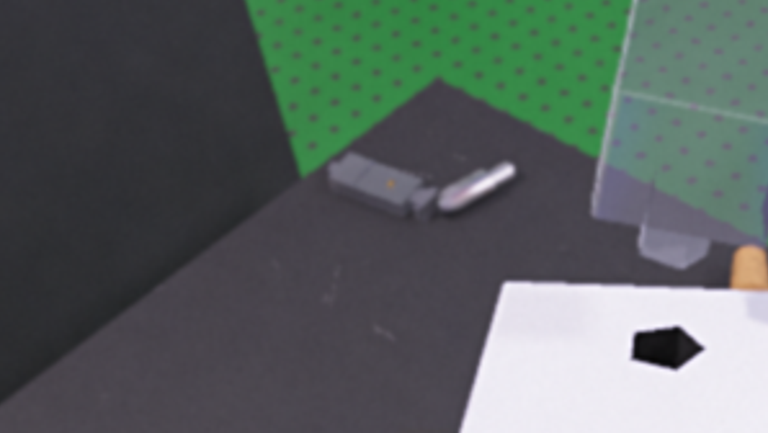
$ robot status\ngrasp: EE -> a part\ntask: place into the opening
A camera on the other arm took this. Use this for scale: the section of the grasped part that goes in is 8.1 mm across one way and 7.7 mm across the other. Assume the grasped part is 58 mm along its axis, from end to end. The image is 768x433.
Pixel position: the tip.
[669, 248]
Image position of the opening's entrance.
[665, 347]
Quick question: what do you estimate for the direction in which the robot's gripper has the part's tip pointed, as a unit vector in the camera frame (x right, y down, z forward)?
[-0.19, 0.77, 0.61]
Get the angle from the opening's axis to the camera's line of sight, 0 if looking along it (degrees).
54°
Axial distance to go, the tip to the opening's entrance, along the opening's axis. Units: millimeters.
11.1 mm
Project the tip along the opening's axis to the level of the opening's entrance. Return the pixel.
[667, 328]
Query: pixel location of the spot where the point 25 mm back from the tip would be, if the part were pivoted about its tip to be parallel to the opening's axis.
[674, 35]
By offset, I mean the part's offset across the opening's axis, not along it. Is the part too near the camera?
No
